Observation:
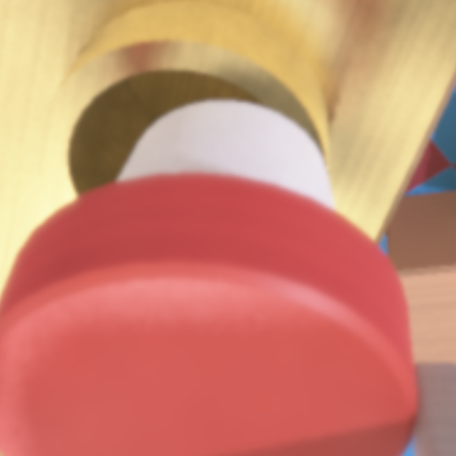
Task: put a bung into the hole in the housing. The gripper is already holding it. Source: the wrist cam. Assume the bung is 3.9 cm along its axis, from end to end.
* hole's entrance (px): [183, 173]
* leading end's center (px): [229, 182]
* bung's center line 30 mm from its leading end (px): [206, 357]
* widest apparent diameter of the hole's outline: 233 px
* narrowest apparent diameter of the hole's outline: 191 px
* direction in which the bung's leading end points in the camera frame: [0.00, -0.64, 0.77]
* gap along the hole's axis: 4 mm
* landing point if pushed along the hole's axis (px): [232, 168]
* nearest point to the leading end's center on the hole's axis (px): [179, 187]
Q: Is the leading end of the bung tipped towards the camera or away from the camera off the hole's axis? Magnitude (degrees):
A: towards, 6 degrees
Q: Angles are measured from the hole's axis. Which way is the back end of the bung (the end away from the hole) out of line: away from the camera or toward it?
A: Away from the camera
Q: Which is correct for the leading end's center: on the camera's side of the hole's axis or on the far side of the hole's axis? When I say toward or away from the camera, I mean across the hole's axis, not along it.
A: camera's side
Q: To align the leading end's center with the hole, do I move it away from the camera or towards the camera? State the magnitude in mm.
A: away, 3 mm
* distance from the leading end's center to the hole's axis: 7 mm
